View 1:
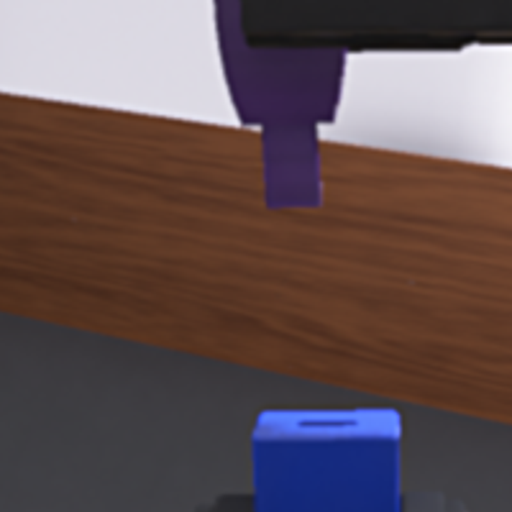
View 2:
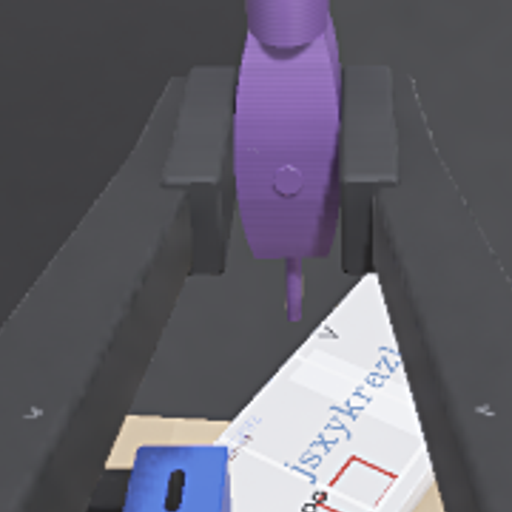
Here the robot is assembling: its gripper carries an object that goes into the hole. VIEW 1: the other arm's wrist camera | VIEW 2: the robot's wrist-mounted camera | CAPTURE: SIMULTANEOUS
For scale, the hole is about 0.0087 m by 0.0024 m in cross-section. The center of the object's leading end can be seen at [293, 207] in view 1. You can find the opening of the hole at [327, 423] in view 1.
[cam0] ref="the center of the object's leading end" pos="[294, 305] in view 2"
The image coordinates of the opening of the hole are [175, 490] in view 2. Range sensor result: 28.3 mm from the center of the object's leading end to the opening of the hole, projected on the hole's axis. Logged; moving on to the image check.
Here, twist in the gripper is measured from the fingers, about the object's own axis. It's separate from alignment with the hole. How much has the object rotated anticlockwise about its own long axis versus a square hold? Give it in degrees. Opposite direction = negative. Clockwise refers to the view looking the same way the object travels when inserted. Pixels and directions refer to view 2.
0

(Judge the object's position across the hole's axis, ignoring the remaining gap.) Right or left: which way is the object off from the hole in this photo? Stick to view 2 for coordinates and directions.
It's off to the right.

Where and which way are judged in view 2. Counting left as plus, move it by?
18.2 mm

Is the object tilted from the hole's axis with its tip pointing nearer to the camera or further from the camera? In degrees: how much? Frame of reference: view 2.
1° nearer

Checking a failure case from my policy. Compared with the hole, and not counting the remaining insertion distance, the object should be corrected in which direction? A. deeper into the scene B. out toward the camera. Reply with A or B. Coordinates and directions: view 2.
B

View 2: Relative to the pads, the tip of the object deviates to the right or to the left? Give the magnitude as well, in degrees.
0°
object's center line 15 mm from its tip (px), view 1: [287, 99]
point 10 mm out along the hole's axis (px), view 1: [325, 353]
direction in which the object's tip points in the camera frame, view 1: [0.03, 0.95, 0.32]
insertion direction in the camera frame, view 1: [0.01, 0.95, 0.33]
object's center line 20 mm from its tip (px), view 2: [291, 177]
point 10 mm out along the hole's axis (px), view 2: [170, 435]
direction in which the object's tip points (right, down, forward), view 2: [0.01, 0.92, 0.40]
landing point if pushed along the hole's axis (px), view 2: [299, 466]
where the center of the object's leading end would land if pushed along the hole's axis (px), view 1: [300, 393]
